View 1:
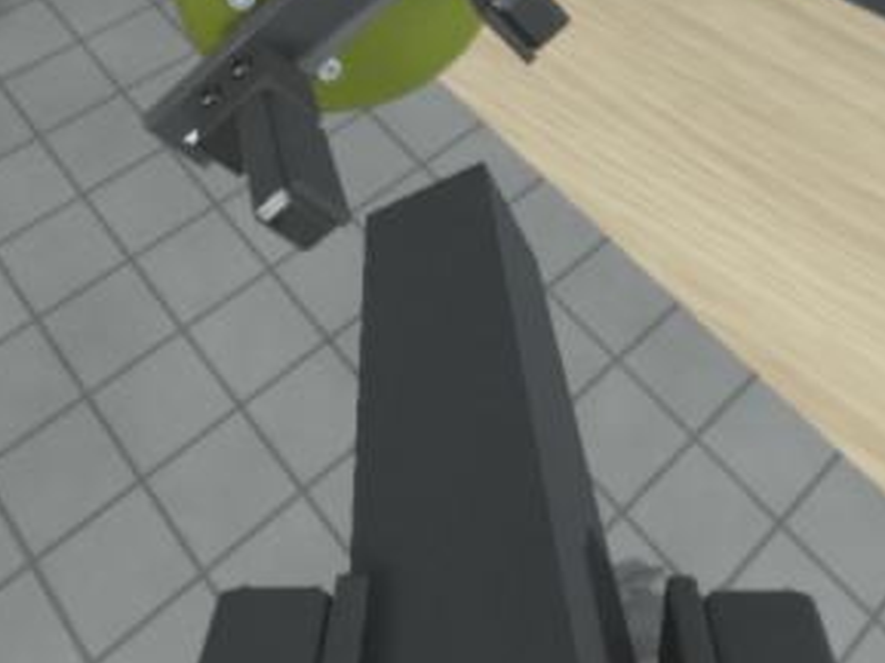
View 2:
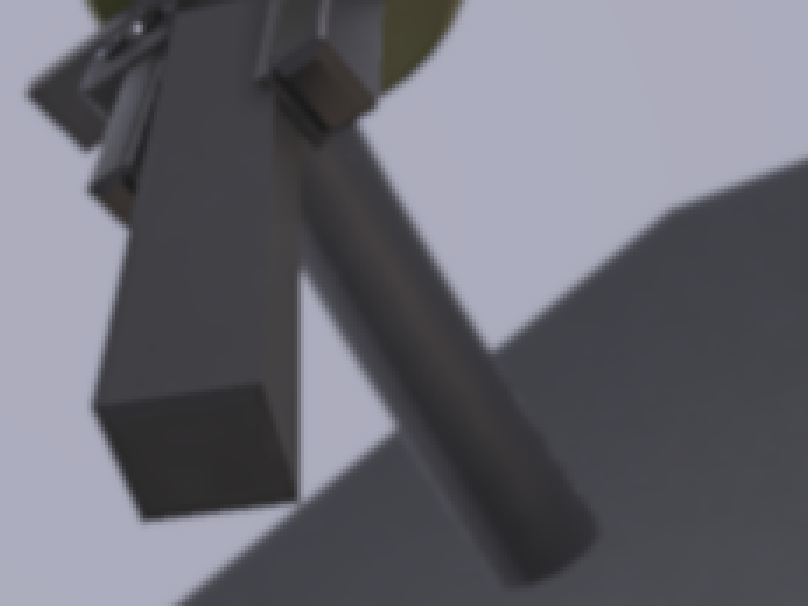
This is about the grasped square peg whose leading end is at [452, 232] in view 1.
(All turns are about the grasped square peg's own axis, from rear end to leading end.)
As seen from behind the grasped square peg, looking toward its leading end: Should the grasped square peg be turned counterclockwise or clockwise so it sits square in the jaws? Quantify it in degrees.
Clockwise, 26°
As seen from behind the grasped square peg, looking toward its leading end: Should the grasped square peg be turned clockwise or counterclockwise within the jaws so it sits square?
Clockwise
